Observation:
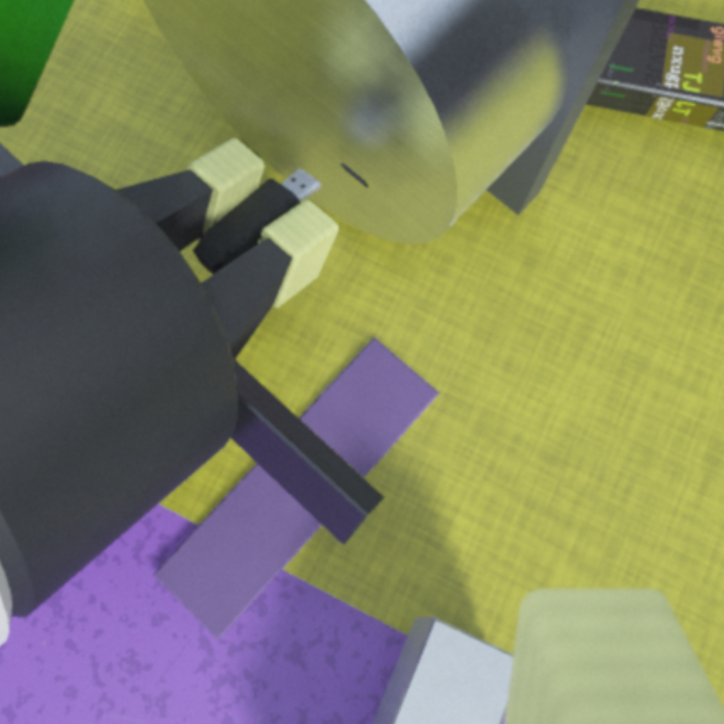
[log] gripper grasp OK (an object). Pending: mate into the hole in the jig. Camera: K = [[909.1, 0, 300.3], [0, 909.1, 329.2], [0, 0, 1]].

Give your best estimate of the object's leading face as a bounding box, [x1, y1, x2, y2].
[299, 168, 321, 187]
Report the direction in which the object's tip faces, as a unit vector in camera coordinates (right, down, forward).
[0.73, -0.65, 0.19]
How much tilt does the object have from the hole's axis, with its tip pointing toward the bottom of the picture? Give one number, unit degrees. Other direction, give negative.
+4
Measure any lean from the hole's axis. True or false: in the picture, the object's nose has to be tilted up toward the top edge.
True
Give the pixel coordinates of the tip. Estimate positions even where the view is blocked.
(310, 177)
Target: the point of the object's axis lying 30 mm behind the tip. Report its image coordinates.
(214, 259)
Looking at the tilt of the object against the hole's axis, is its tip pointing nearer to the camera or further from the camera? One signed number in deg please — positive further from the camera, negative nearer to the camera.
-2
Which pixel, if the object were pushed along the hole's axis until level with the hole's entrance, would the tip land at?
(333, 154)
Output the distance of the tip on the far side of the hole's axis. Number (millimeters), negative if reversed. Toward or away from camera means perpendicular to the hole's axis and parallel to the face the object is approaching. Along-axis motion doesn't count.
+0.8
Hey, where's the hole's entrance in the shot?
(354, 175)
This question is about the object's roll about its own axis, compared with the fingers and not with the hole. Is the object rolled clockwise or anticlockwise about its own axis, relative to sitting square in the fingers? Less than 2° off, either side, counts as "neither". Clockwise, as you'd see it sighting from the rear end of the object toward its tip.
Anticlockwise
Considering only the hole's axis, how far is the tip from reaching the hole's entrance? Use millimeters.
8.2 mm
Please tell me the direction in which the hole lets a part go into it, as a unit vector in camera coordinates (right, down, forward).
[0.69, -0.70, 0.21]
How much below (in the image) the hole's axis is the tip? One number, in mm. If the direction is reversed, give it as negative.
-6.8
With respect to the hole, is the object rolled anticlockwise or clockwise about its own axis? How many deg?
Anticlockwise, 25°
